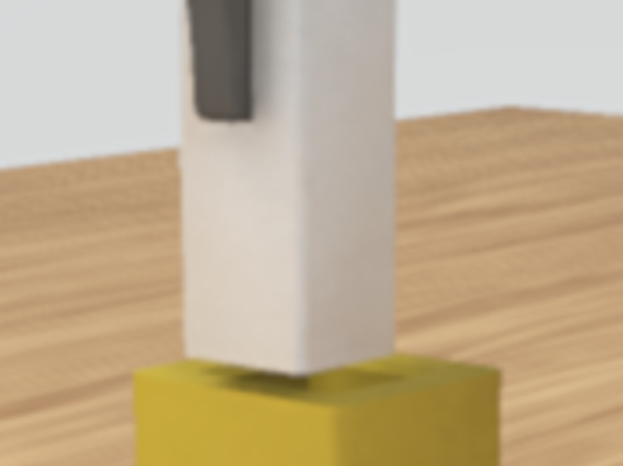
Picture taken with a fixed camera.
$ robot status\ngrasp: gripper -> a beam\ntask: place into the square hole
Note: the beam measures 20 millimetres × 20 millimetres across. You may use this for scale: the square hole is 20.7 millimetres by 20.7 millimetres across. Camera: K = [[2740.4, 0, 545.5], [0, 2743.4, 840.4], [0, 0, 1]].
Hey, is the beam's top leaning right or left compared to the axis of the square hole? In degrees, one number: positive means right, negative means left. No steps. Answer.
0

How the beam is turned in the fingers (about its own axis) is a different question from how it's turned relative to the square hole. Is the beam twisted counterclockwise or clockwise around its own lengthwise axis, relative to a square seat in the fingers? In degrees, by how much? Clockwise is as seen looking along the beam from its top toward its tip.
4 degrees clockwise

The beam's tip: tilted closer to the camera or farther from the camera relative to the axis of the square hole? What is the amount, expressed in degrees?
0 degrees

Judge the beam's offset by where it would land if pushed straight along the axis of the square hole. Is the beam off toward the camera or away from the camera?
toward the camera

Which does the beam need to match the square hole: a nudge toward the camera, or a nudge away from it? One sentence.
It needs a nudge away from the camera.
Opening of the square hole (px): (319, 370)
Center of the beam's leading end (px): (290, 353)
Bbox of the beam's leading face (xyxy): [180, 334, 399, 374]
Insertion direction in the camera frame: [-0.02, 0.94, 0.34]
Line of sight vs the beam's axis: 80 degrees
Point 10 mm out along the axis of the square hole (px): (318, 294)
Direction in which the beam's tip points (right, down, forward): [-0.02, 0.94, 0.34]
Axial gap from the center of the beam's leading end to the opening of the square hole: 0.004 m
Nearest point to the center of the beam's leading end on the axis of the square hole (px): (319, 341)
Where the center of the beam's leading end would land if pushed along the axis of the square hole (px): (290, 384)
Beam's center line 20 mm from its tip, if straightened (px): (289, 195)
